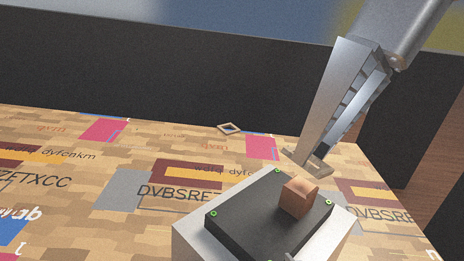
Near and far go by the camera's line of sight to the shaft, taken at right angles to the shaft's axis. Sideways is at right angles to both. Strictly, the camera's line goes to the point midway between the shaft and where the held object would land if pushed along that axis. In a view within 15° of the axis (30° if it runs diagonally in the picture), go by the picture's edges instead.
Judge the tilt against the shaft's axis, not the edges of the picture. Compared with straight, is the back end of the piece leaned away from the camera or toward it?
Away from the camera
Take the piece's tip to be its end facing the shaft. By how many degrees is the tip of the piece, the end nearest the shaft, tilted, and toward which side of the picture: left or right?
14° to the left
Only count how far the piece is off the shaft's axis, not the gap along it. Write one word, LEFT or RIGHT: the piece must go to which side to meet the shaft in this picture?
RIGHT
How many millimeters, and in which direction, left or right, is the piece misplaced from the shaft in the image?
1.4 mm, left
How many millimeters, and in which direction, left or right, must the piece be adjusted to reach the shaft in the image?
1.4 mm, right
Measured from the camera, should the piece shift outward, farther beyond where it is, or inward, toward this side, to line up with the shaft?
Outward
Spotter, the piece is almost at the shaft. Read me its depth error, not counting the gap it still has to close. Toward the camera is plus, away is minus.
+4.3 mm
